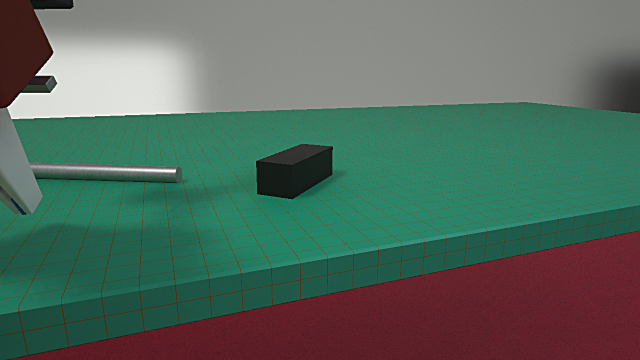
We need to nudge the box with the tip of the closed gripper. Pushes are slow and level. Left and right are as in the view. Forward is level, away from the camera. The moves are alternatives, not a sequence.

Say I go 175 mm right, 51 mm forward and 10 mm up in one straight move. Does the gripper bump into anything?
No

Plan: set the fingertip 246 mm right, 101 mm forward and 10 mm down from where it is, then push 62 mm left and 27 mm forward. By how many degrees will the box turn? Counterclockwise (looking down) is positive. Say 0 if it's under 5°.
-15

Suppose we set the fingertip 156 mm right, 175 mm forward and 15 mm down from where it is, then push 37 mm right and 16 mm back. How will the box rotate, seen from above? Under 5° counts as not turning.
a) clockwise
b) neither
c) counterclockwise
a

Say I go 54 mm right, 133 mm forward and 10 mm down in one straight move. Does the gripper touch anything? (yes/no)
yes

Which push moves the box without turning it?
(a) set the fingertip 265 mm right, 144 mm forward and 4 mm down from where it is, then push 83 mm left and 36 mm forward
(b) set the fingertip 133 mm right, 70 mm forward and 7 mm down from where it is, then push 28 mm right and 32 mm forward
(b)

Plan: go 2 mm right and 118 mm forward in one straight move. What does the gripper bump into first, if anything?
Nothing

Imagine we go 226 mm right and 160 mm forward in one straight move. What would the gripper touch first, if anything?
The box
